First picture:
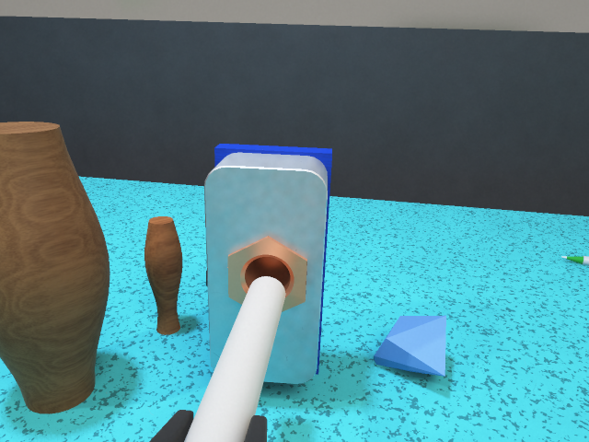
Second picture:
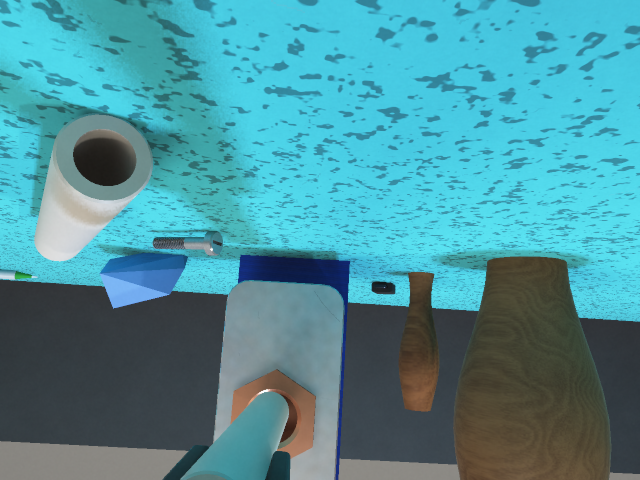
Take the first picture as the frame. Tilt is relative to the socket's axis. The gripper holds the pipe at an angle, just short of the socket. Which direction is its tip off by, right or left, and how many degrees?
Right, 2.4 degrees

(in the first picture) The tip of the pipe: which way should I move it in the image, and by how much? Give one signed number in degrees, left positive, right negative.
2.4°

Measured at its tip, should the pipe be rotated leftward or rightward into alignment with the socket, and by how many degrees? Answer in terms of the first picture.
Leftward, 2.4°

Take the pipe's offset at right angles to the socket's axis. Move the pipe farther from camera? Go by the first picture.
No

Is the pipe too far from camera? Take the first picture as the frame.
Yes

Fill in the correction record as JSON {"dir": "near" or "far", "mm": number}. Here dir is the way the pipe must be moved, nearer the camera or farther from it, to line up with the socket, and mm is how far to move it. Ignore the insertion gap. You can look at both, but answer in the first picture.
{"dir": "near", "mm": 3.4}

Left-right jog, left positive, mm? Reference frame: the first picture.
1.6 mm

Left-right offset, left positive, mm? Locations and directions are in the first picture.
-1.6 mm
